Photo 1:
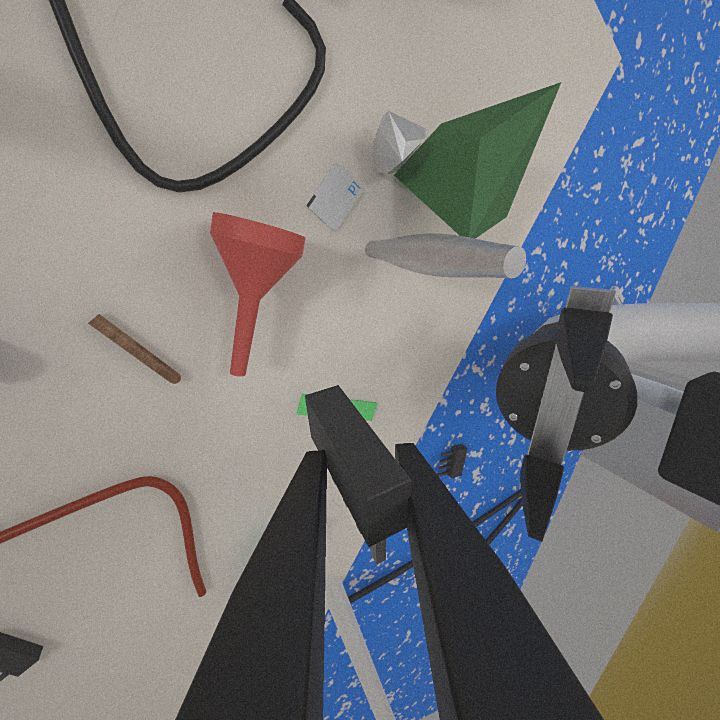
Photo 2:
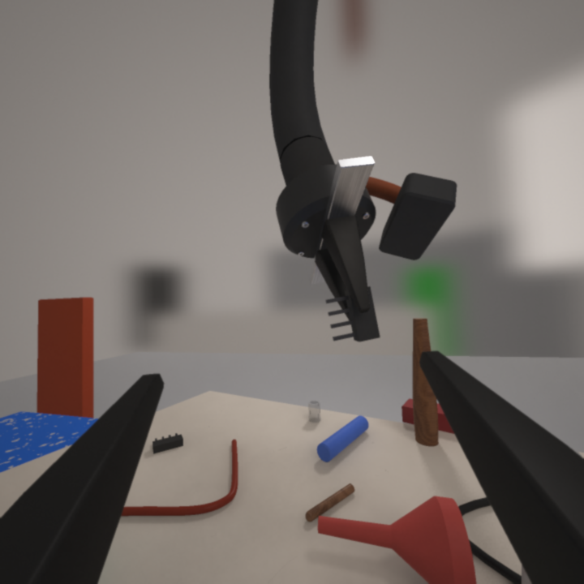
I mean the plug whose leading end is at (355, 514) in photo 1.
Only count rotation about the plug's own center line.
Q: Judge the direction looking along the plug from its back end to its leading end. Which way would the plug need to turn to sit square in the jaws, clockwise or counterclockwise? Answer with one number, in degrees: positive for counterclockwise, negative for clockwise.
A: -23

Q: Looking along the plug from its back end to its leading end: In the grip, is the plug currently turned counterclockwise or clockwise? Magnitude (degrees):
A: 23 deg counterclockwise

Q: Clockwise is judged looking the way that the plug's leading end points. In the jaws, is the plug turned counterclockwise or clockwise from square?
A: counterclockwise

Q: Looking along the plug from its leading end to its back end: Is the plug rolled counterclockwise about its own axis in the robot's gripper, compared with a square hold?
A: no
